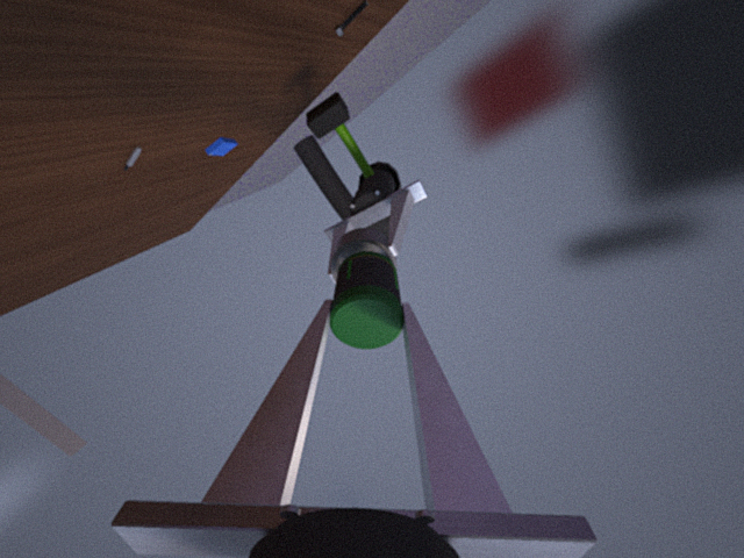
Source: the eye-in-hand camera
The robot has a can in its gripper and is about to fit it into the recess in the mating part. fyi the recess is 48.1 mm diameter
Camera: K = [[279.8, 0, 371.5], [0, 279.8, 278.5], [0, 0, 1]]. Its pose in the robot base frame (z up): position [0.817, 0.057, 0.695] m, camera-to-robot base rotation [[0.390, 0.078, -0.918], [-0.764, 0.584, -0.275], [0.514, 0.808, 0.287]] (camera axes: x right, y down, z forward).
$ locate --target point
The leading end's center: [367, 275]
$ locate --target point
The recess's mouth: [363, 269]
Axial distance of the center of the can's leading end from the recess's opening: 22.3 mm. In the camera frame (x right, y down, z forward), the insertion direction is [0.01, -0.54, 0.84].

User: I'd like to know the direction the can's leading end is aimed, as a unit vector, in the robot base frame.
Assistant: [-0.80, -0.56, -0.23]

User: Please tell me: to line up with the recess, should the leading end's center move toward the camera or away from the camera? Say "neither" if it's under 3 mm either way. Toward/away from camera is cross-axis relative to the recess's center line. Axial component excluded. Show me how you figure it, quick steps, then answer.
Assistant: Leading end at [367, 275], recess at [363, 269]
Gap along the axis ≈ 22.3 mm
Pushed straight in, it lands at [368, 261]
Its miss has a component of 8.2 px toward the camera
Scale that way ≈ 1.03 px/mm
Offset = 8.2 / 1.03 = 8.0 mm
Answer: away

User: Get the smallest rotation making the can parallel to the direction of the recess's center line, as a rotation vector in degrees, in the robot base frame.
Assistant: [-1, 2, 0]

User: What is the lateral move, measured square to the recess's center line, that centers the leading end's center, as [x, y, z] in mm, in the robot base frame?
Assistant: [-4.8, 5.6, 4.5]
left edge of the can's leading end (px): [340, 274]
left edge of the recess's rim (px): [335, 267]
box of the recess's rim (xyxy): [335, 244, 391, 292]
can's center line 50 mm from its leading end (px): [366, 321]
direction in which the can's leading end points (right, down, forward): [0.00, -0.57, 0.82]
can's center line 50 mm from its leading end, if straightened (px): [365, 318]
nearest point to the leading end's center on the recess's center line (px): [362, 284]
